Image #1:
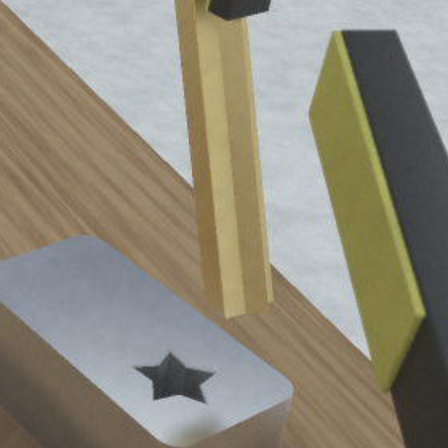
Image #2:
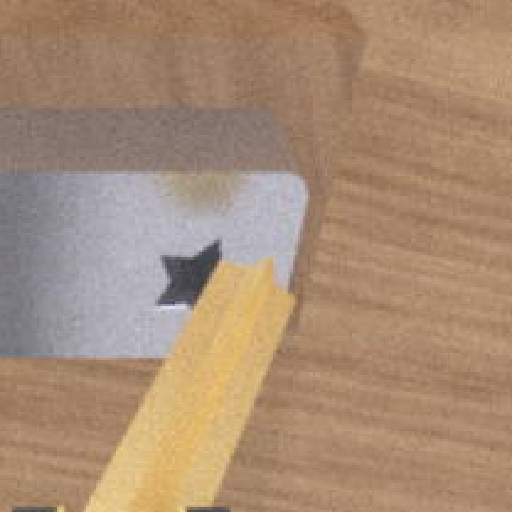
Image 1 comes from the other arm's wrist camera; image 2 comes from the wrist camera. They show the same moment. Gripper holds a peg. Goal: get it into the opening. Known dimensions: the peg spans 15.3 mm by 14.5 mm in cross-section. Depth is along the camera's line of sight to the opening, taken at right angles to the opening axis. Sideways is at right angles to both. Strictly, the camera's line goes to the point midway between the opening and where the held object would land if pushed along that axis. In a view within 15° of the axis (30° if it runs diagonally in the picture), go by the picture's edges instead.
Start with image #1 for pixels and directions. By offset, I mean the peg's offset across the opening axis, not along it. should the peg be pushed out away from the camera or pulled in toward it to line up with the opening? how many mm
pulled in toward the camera, 4 mm
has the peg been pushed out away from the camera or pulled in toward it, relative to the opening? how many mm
pushed out away from the camera, 4 mm
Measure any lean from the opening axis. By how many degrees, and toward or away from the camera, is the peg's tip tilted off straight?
15 degrees, toward the camera.
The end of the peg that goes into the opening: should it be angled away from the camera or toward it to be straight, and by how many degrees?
Away from the camera, 15°
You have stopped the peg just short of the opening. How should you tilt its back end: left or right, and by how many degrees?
Right, 16°
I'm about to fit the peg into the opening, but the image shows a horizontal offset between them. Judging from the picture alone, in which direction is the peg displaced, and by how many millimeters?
Right, 11 mm.
